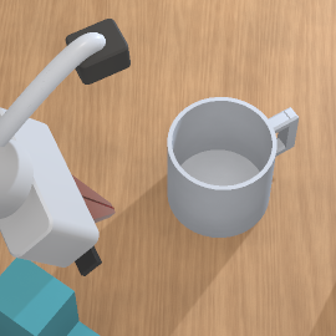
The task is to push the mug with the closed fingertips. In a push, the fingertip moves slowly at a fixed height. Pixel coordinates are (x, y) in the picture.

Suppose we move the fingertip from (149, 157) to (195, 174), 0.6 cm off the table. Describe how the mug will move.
It slides along with almost no turn.
